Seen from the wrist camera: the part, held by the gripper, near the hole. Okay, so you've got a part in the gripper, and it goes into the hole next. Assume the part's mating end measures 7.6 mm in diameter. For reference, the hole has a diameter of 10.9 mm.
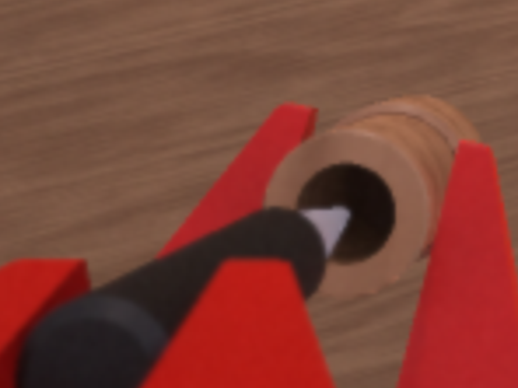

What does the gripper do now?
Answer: It's lined up and straight, so slide it straight in.
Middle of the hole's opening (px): (345, 213)
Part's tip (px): (342, 215)
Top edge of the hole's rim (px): (346, 162)
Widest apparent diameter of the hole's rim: 103 px
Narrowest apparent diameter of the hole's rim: 100 px
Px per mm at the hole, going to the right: 9.4
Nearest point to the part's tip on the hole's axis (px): (340, 217)
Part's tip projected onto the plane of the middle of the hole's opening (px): (346, 212)
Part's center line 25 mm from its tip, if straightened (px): (289, 249)
